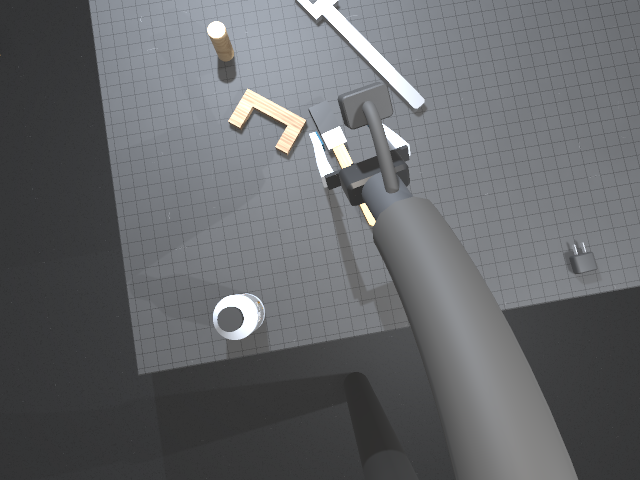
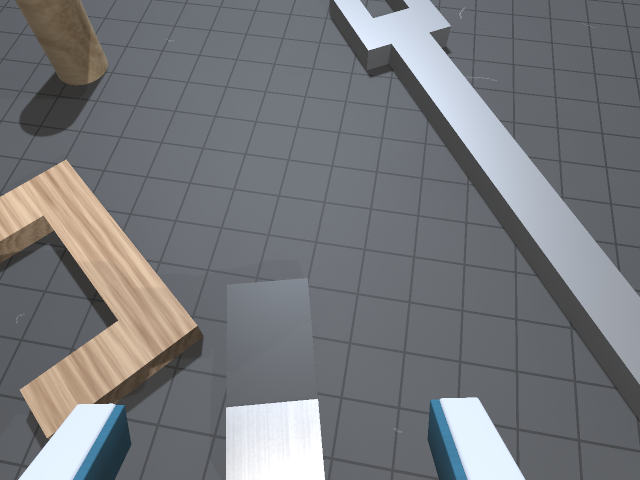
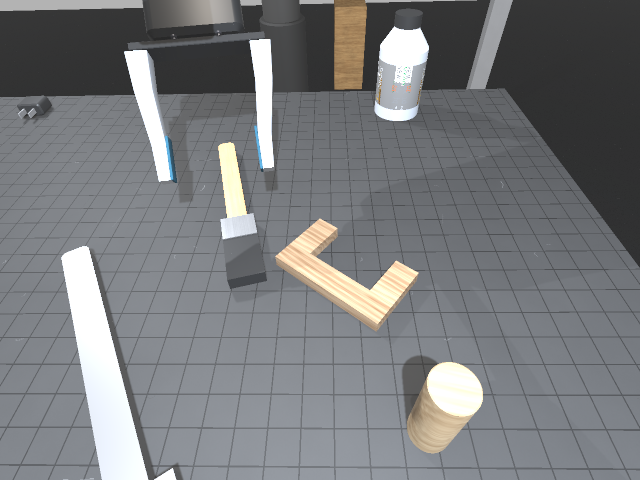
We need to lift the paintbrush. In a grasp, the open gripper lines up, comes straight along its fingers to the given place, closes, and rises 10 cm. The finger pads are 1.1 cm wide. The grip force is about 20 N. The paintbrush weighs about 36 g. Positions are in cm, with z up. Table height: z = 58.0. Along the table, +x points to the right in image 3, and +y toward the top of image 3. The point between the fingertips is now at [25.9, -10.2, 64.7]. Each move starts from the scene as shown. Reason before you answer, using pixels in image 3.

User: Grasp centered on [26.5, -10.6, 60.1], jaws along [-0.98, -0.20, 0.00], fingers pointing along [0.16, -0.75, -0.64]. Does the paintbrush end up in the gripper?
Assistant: Open fingertips: [196, 226] and [273, 214]
Their height above the table: 2.1 cm
Way in: clear.
Between the pads: nothing. They close 0.5 cm to the side of it.
Answer: No.

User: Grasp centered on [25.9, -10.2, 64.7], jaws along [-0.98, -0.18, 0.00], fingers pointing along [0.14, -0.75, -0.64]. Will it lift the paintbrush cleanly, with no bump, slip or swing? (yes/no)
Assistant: Open fingertips: [175, 181] and [260, 170]
Their height above the table: 6.7 cm
Way in: clear.
Between the pads: nothing. They close 6.6 cm to the side of it.
Answer: no
